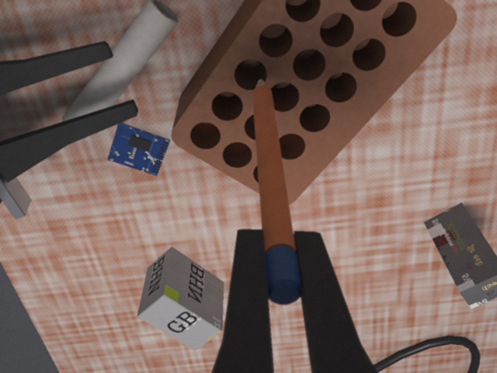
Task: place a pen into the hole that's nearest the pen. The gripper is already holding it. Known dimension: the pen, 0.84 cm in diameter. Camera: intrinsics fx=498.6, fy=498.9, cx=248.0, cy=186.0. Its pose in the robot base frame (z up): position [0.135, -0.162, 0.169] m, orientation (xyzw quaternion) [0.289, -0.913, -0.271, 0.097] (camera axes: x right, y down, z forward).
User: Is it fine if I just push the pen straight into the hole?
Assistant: No. Move the pen 4 mm left. Then guide it straight in.
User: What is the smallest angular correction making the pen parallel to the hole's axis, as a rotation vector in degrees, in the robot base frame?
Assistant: [0, 0, 0]
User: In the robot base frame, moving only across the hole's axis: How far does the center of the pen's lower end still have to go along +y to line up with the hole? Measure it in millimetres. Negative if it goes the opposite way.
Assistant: 2
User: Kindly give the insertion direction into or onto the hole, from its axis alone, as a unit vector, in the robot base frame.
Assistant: [0.00, 0.00, -1.00]
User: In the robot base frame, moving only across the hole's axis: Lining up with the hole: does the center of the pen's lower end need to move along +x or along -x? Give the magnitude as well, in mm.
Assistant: 4 mm +x
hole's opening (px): [250, 74]
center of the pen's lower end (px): [260, 78]
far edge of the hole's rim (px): [252, 90]
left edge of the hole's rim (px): [234, 76]
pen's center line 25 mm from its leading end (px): [262, 100]
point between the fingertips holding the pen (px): [278, 235]
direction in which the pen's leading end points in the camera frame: [-0.02, -0.55, 0.83]
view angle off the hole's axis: 21°
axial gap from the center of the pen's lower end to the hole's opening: 4 mm
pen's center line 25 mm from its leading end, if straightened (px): [262, 100]
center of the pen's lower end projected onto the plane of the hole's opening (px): [260, 75]
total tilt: 0°
